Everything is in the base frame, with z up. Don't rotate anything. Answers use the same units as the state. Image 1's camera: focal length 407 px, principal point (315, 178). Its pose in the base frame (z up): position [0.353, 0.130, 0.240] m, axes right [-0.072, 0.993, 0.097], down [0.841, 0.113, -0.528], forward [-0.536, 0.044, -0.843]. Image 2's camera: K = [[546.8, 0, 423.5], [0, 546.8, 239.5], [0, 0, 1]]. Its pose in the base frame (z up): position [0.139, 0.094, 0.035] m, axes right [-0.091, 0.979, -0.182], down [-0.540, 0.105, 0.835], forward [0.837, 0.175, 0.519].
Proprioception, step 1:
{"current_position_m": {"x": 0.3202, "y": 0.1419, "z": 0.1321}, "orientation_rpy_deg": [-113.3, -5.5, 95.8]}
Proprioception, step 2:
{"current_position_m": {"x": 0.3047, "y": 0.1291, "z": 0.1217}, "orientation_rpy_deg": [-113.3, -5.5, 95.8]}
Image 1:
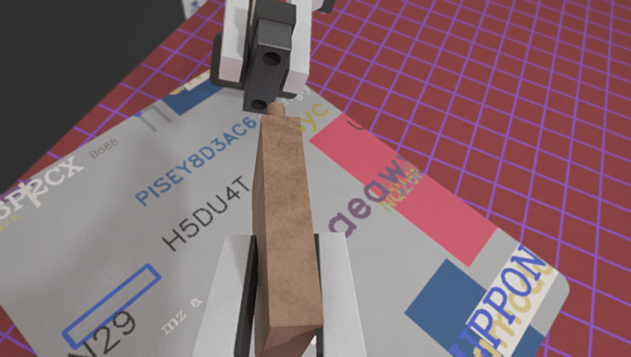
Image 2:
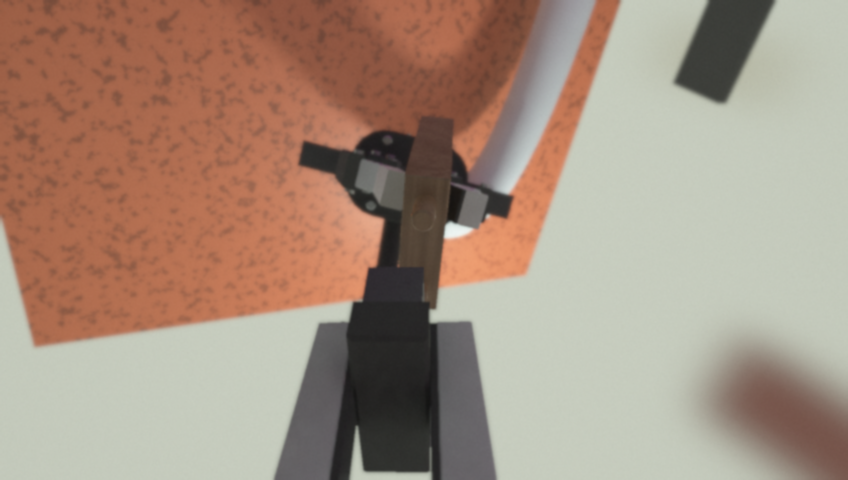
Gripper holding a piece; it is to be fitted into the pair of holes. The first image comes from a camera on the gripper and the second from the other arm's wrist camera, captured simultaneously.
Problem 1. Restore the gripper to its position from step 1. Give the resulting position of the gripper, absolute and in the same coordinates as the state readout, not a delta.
{"x": 0.3202, "y": 0.1419, "z": 0.1321}
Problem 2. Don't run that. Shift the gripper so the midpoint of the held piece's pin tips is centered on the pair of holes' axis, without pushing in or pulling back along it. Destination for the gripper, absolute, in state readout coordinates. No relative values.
{"x": 0.3052, "y": 0.1259, "z": 0.1263}
